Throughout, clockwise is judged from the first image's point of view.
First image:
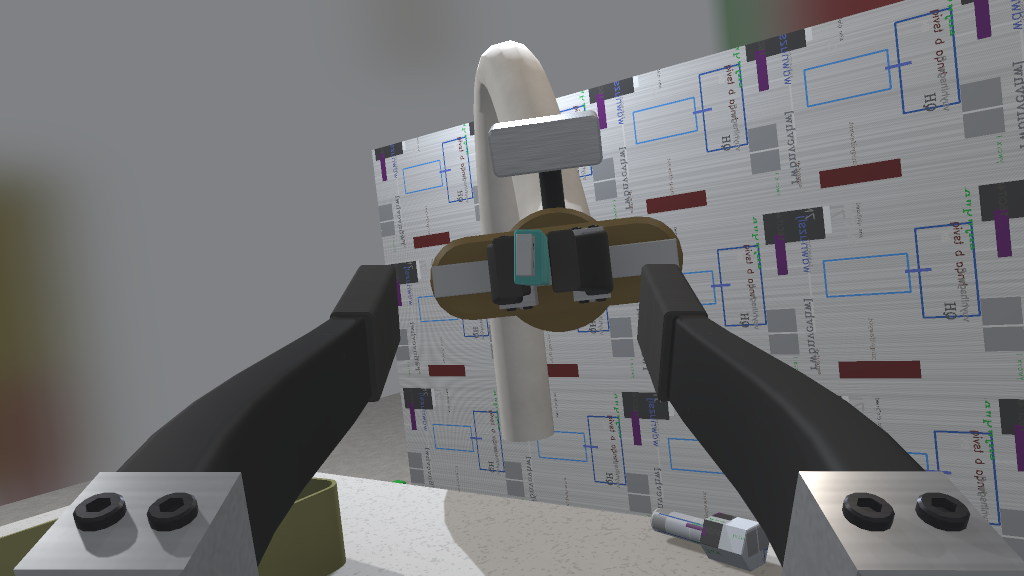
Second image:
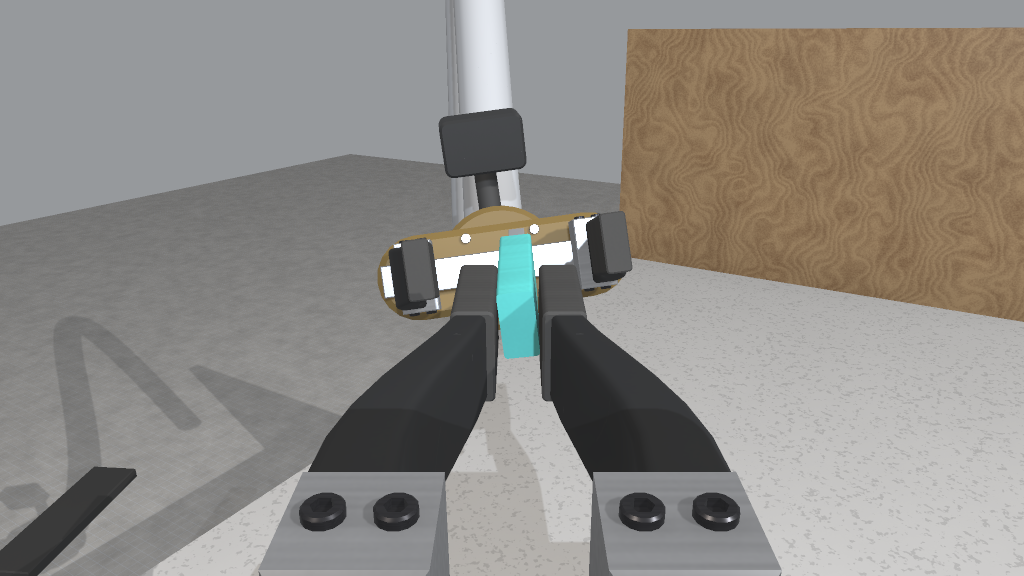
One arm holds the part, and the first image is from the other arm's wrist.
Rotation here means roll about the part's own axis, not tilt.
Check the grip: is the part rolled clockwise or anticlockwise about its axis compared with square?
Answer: Clockwise
